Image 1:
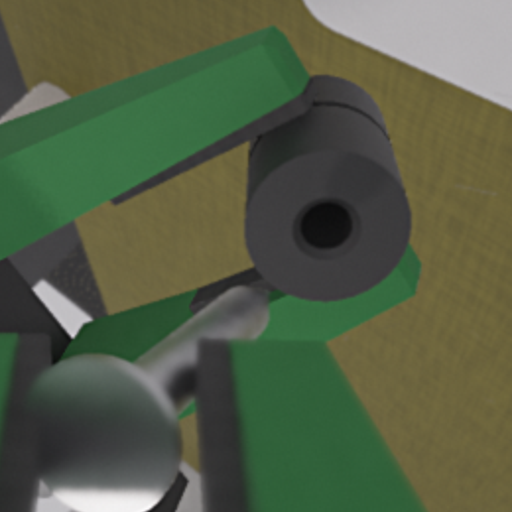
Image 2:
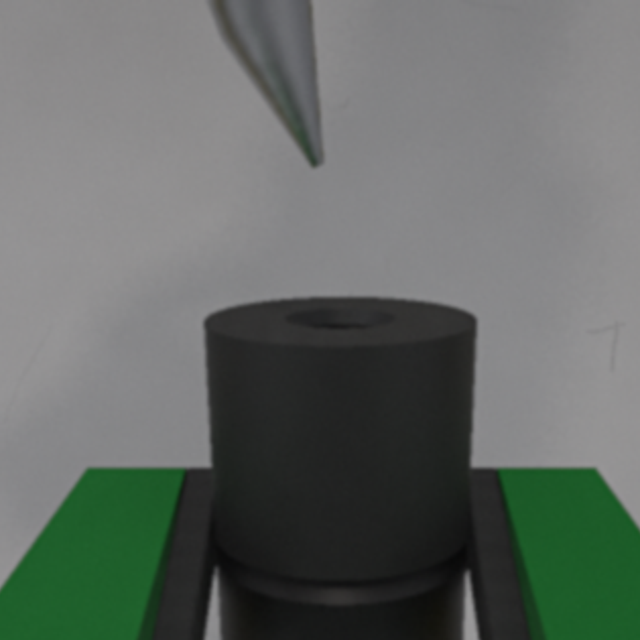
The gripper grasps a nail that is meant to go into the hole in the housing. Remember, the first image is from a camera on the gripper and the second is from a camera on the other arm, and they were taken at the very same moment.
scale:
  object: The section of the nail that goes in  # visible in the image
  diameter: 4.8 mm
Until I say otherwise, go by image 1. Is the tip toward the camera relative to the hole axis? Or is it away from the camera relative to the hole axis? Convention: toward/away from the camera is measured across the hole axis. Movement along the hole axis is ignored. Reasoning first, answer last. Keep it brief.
Image 1: tip at (265, 293), hole at (326, 229)
Image 2: tip at (318, 165), hole at (340, 318)
Let g be the gap along the axis, d the offset away from image 1's camera, and s the offset to the right in image 1
s ≈ -6.3 mm
In image 1 it looks 5.2 mm out along the axis: 0.42 g + 0.91 d + 0.07 s = 5.2
In image 2 it looks 7.9 mm out along the axis: 0.98 g - 0.08 d + 0.16 s = 7.9
Solving: g = 9.2 mm, d = 1.9 mm
So: away
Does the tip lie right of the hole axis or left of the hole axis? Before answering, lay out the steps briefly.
Tip at (265, 293), hole at (326, 229)
Gap along the axis ≈ 9.2 mm
Pushed straight in, it lands at (265, 251)
Its miss has a component of 61.8 px left
Scale that way ≈ 9.82 px/mm
Offset = 61.8 / 9.82 = 6.3 mm
So: left
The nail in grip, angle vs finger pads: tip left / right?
right
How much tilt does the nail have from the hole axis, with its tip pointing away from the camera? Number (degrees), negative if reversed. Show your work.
Tip at (265, 293)
30 mm back along its center line: (145, 397)
If it were straight, that would be at (263, 495)
The difference has a component of 85.3 px toward the camera
At about 11.5 px/mm, that's 85.3 / 11.5 = 7.4 mm
Its back end leans asin(7.4 / 30) = 14° that way, so its tip points away from the camera
So: 14
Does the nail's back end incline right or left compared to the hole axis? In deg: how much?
left, 15°
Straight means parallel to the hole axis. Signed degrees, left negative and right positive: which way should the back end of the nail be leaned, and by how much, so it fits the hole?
+15°
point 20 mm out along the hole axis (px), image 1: (338, 328)
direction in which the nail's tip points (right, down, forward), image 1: [0.39, -0.31, 0.87]
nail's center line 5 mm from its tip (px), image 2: (283, 68)
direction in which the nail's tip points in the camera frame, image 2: [0.34, 0.84, 0.43]
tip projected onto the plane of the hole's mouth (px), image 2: (320, 339)
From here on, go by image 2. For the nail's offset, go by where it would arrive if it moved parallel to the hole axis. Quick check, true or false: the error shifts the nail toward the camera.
True
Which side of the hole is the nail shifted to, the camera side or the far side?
The camera side, 6.5 mm.
